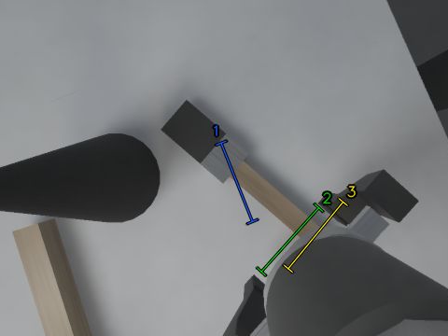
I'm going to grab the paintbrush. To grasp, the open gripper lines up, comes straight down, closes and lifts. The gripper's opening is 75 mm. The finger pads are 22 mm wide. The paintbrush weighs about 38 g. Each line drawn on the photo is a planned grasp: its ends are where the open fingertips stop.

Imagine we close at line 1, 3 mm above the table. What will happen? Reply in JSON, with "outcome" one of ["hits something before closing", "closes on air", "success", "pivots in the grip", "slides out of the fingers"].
{"outcome": "hits something before closing"}
